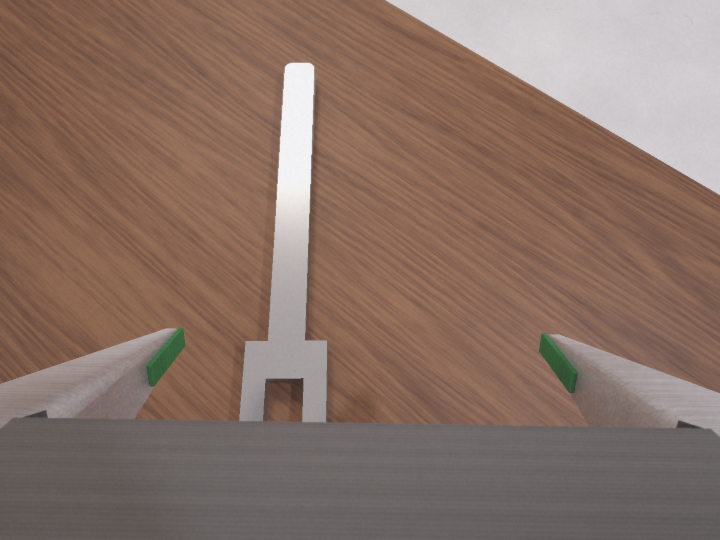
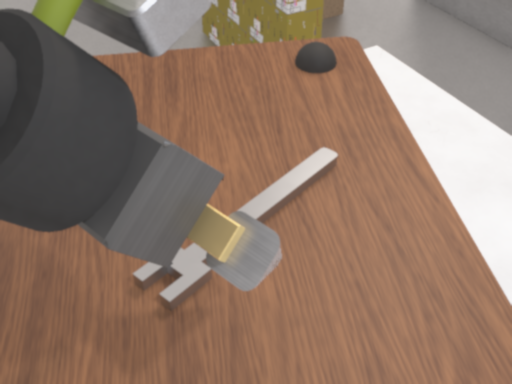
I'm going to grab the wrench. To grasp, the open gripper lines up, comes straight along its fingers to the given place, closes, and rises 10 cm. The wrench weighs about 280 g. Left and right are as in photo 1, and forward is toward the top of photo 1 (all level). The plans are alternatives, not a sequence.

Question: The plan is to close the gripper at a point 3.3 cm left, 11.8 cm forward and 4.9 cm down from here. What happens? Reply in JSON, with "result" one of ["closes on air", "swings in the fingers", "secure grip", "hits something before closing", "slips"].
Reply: {"result": "closes on air"}

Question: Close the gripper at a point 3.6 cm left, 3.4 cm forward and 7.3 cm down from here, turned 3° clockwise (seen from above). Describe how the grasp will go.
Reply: It's held firmly, and lifts cleanly.

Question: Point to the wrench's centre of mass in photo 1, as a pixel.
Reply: [292, 239]

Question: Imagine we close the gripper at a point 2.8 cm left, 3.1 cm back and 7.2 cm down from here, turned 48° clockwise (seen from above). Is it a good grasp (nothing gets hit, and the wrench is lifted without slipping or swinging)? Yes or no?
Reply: No

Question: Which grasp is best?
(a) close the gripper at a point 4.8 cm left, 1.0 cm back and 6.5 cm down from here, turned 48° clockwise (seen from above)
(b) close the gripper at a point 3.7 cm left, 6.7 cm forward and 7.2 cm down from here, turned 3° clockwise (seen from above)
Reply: (b)

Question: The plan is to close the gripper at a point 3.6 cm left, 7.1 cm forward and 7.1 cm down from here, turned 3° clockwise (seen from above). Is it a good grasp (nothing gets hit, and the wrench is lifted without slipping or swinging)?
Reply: Yes

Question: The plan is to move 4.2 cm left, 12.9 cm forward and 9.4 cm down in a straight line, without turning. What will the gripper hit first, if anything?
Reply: The table

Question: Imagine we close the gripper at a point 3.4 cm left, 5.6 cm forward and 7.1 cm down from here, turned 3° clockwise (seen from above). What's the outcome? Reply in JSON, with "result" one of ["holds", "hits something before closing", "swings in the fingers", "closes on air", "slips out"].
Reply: {"result": "holds"}

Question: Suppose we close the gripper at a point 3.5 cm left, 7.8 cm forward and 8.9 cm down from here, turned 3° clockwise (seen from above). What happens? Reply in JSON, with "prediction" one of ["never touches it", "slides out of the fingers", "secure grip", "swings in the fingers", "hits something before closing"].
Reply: {"prediction": "hits something before closing"}
